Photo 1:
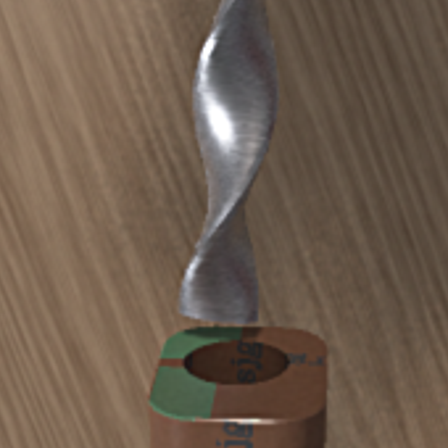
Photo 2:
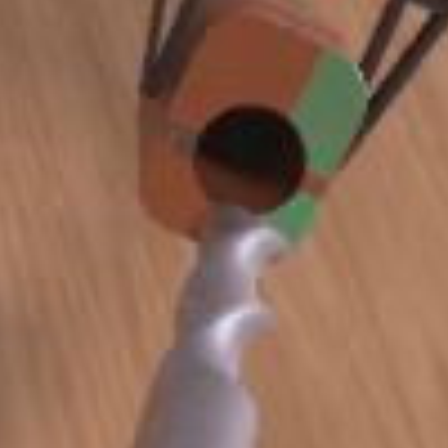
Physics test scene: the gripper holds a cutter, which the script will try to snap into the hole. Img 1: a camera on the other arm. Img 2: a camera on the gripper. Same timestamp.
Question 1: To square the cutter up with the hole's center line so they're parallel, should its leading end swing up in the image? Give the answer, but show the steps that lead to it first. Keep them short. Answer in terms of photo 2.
Leading end at (246, 231)
50 mm back along its center line: (211, 370)
If it were straight, that would be at (269, 348)
The difference has a component of 22.5 px down in the image
At about 9.03 px/mm, that's 22.5 / 9.03 = 2.5 mm
Its back end leans asin(2.5 / 50) = 3° that way, so its leading end points up in the image
Final answer: no
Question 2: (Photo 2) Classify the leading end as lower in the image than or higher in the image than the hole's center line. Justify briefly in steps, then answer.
Leading end at (246, 231), hole at (249, 161)
Gap along the axis ≈ 3.4 mm
Pushed straight in, it lands at (244, 225)
Its miss has a component of 64.3 px down in the image
Scale that way ≈ 7.68 px/mm
Offset = 64.3 / 7.68 = 8.4 mm
Final answer: lower
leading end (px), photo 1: (217, 316)
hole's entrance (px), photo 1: (236, 361)
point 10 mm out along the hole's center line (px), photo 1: (235, 293)
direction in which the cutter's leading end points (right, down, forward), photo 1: [-0.09, 0.91, 0.40]
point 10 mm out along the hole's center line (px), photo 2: (253, 178)
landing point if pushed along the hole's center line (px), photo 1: (218, 338)
